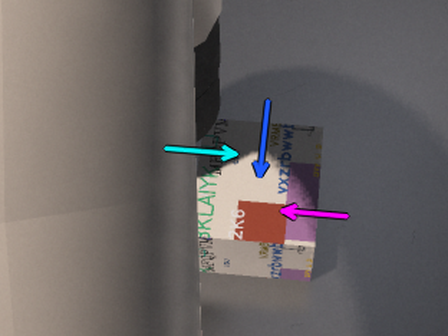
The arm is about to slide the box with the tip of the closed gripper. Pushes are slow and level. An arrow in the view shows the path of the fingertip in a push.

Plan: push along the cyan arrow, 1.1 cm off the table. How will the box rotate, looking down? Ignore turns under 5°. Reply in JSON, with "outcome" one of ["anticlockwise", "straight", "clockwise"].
{"outcome": "clockwise"}
